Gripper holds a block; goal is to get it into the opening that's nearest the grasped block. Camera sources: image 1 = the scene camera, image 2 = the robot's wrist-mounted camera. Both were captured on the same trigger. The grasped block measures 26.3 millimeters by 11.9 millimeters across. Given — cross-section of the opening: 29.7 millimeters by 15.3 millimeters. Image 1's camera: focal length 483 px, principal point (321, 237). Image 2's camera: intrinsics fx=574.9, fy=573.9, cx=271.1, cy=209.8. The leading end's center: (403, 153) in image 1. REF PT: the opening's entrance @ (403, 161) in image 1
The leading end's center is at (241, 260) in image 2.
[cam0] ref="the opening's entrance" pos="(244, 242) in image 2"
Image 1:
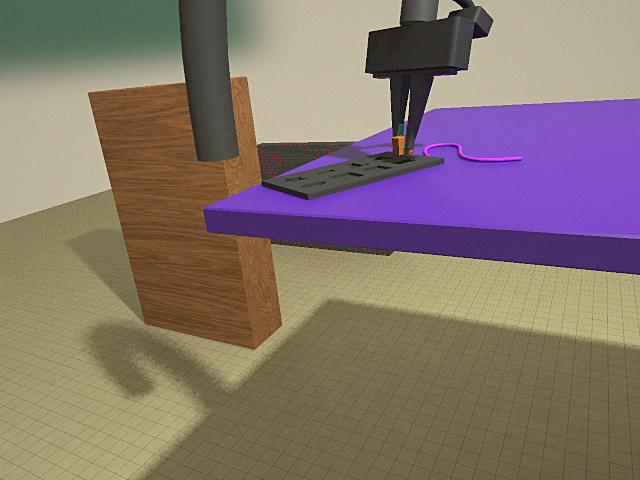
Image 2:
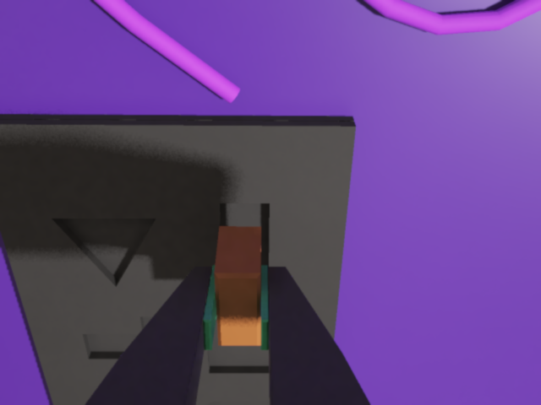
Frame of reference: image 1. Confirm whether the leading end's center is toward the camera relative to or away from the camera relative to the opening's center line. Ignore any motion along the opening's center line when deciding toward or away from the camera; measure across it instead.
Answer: away
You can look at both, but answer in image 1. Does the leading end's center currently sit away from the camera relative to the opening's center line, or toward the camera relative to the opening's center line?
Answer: away
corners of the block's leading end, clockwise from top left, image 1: (393, 155), (407, 151), (413, 152), (399, 155)
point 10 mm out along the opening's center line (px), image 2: (243, 262)
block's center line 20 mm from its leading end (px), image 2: (238, 306)
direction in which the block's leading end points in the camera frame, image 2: [-0.01, -0.55, 0.83]
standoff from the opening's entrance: 10 mm
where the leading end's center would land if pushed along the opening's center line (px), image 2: (242, 240)
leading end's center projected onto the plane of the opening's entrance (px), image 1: (403, 161)
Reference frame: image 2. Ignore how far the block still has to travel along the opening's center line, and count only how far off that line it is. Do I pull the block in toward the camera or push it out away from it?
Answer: Push it out away from the camera, 1 mm.
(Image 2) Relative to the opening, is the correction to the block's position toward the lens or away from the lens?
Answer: Away from the lens
